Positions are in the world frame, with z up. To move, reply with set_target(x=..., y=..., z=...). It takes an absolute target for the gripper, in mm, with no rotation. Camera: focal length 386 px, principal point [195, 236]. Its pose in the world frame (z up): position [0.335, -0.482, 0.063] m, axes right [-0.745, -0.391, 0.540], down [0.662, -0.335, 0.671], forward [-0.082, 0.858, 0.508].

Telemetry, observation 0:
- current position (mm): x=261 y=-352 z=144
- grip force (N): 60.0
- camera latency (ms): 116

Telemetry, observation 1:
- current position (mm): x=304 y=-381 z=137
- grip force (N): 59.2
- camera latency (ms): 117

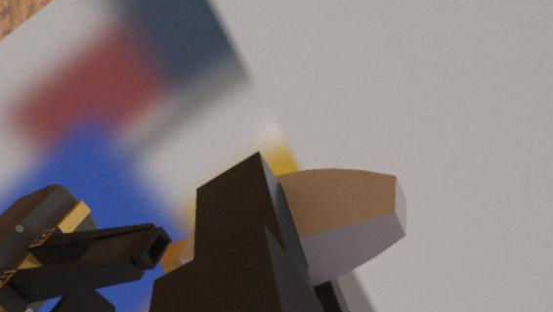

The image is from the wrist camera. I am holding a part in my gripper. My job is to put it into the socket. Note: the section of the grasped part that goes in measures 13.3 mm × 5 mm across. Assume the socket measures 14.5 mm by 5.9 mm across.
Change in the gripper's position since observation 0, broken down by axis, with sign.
x=43 y=-29 z=-7
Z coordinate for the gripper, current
137 mm
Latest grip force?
59.2 N
